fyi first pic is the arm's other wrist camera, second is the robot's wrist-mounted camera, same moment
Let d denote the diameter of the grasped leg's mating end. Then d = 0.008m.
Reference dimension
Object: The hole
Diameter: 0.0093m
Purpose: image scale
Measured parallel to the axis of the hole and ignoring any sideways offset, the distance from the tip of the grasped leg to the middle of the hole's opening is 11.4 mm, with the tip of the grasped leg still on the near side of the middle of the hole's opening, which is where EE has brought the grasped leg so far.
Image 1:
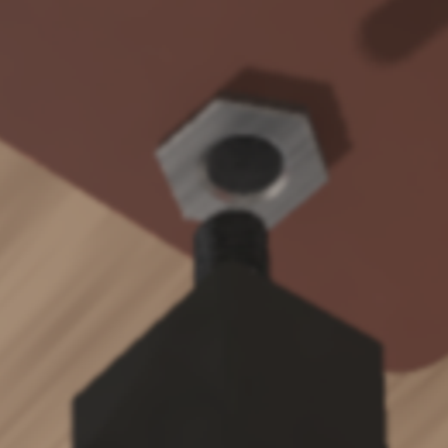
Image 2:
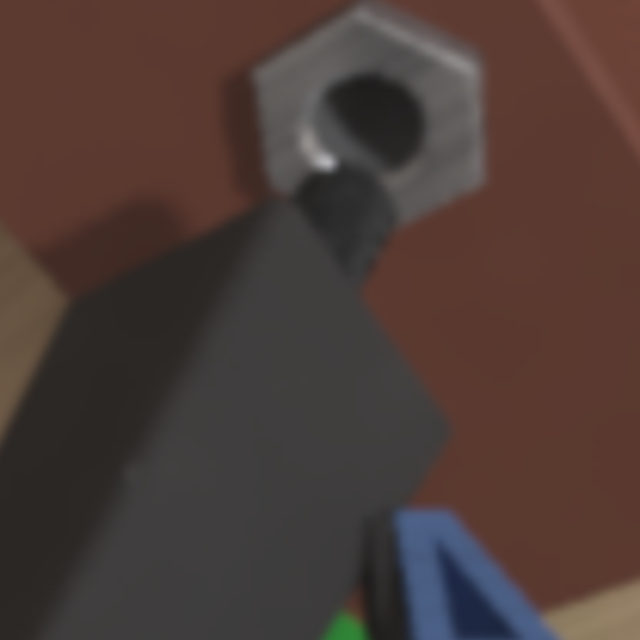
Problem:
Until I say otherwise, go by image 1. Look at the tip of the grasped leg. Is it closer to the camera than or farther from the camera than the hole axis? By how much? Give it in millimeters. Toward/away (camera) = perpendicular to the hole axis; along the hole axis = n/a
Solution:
0.9 mm farther

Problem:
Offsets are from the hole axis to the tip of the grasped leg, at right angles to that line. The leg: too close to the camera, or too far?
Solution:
Too far
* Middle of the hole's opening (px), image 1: [244, 169]
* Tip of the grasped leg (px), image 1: [231, 234]
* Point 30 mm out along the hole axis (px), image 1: [215, 352]
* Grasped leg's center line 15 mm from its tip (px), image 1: [234, 329]
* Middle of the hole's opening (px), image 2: [366, 132]
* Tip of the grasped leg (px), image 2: [347, 205]
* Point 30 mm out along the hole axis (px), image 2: [289, 365]
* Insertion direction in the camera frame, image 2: [0.25, -0.72, 0.64]
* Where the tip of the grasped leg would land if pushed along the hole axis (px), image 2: [373, 124]
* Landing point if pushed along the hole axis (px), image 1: [241, 174]

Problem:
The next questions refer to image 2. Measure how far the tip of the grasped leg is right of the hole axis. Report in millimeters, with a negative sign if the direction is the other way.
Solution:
0.3

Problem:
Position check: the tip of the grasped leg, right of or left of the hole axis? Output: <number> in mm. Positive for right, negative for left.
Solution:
0.3
